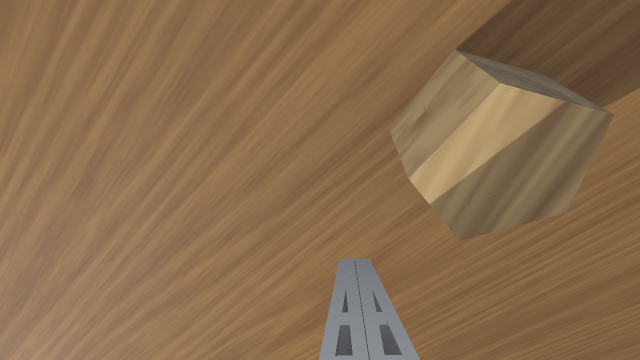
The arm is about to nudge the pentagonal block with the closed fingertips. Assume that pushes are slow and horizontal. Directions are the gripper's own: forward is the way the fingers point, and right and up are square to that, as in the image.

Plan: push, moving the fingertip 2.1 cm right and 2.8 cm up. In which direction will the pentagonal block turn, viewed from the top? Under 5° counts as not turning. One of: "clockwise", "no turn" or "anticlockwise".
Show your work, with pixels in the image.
The push goes from [353, 275] to [450, 195].
In the image, it goes mostly right.
The center of mass is at [483, 145]. Projected to the push's height, it's at [494, 158].
The push's line passes through the center of mass.
Pushing right, through the center of mass, slides it with almost no turn.
Answer: no turn

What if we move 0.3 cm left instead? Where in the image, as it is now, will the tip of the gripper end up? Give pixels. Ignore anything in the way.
[343, 275]

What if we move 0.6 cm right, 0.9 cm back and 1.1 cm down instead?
[376, 326]
